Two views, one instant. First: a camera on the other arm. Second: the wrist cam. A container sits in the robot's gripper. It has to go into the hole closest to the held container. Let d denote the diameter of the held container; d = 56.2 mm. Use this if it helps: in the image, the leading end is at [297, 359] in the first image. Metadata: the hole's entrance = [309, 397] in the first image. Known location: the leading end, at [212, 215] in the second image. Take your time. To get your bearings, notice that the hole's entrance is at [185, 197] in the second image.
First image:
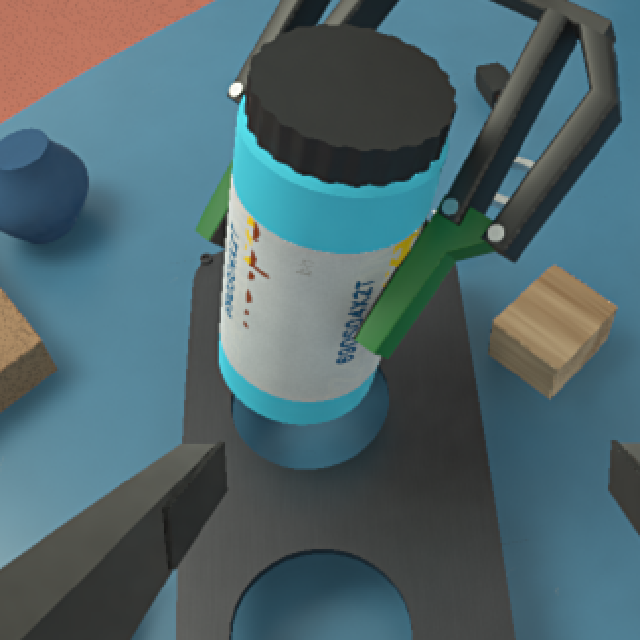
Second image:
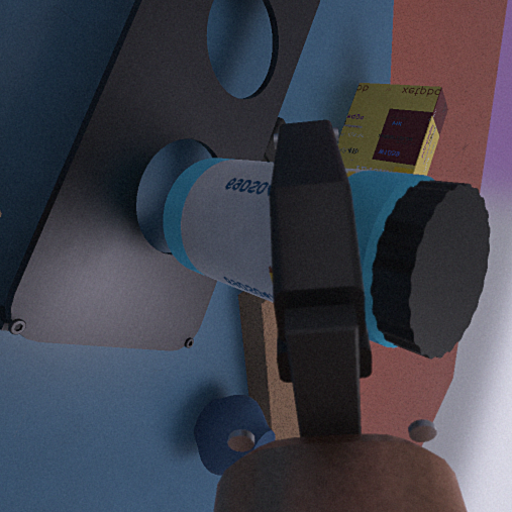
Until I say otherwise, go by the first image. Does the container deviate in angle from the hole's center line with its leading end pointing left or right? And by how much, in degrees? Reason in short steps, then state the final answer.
Leading end at [297, 359]
50 mm back along its center line: [315, 267]
If it were straight, that would be at [282, 267]
The difference has a component of 32.1 px right
At about 3.21 px/mm, that's 32.1 / 3.21 = 10.0 mm
Its tail end leans asin(10.0 / 50) = 12° that way, so its leading end points left
So: 12° left

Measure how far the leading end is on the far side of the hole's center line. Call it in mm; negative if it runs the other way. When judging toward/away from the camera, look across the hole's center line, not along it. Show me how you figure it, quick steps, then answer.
The first image: leading end at [297, 359], hole at [309, 397]
The second image: leading end at [212, 215], hole at [185, 197]
Let g be the gap along the axis, d the offset away from the first image's camera, and s the offset to the right in the first image
s ≈ -2.3 mm
In the first image it looks 14.1 mm out along the axis: 0.54 g + 0.84 d + 0.01 s = 14.1
In the second image it looks 14.5 mm out along the axis: 0.71 g - 0.03 d - 0.71 s = 14.5
Solving: g = 18.3 mm, d = 5.0 mm
So: 5.0
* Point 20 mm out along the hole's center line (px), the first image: [305, 367]
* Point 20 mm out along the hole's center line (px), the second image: [214, 205]
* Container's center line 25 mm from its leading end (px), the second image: [245, 223]
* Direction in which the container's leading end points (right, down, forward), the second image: [-0.71, -0.15, 0.69]
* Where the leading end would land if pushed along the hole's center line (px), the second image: [185, 208]
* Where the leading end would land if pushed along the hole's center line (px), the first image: [301, 387]

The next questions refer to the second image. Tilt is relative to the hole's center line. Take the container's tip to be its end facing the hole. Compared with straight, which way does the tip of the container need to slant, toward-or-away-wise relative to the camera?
Toward the camera

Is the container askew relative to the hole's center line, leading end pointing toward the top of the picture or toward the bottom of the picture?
Down
